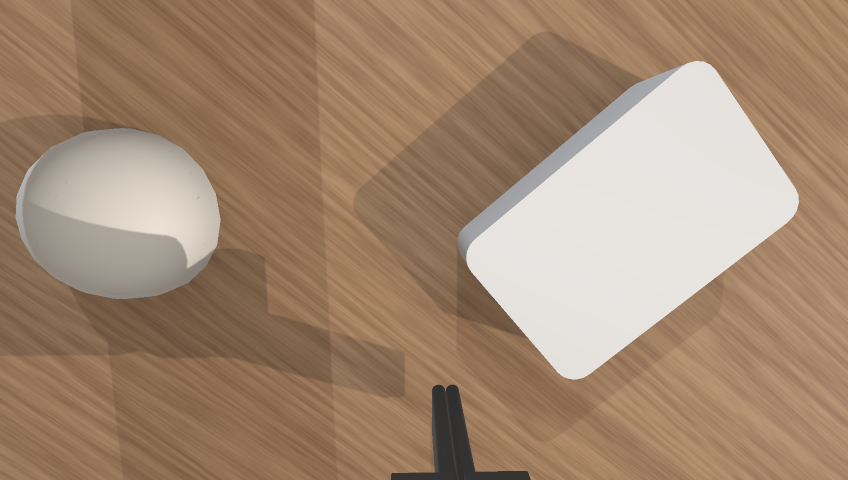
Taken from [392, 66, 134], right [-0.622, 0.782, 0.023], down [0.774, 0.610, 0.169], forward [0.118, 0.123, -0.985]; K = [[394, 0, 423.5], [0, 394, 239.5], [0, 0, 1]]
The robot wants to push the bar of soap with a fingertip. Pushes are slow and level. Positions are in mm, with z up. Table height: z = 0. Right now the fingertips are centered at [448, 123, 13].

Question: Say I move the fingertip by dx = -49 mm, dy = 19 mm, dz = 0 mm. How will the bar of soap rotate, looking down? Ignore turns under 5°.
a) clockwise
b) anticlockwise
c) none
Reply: b
